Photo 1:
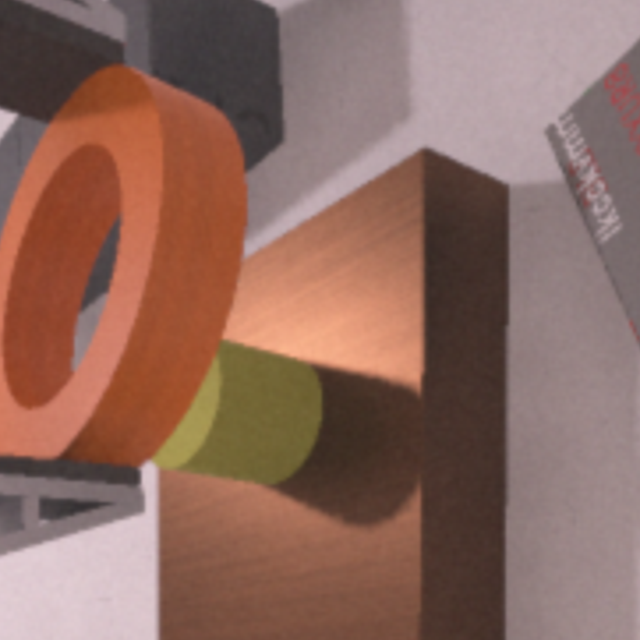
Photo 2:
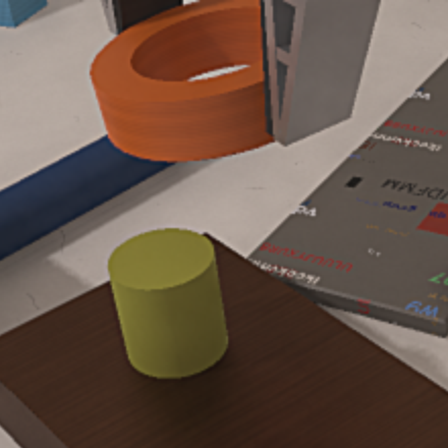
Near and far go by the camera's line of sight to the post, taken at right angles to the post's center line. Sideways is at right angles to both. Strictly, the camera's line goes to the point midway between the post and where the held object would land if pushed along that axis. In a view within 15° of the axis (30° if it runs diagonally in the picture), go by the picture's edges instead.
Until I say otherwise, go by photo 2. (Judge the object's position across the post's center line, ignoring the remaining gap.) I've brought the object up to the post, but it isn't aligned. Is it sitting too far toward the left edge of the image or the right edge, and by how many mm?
The right edge, 16 mm
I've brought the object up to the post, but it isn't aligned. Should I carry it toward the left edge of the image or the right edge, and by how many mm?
The left edge, 16 mm
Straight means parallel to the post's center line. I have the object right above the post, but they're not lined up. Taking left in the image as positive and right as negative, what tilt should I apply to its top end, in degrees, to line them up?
-5°
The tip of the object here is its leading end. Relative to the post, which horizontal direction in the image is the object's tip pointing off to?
Right
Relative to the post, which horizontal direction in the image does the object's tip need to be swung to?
Left
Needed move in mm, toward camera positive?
12 mm
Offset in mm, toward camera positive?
-12 mm
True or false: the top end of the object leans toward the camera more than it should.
False
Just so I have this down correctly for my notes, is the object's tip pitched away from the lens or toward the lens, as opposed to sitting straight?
Toward
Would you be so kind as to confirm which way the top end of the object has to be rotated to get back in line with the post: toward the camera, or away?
Toward
